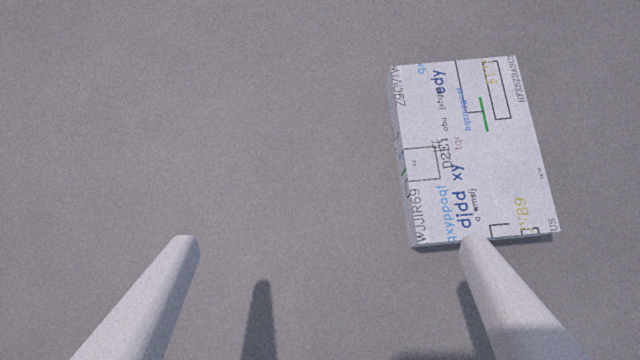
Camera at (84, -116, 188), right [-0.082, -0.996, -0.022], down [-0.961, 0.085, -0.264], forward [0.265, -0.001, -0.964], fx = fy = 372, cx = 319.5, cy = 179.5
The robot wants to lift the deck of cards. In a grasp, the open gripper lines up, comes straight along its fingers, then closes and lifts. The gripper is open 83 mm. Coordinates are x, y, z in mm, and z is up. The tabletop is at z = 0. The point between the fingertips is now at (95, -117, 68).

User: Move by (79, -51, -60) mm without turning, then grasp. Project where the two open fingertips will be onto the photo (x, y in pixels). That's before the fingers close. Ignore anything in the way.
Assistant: (333, 99) and (491, 98)

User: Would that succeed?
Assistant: No.
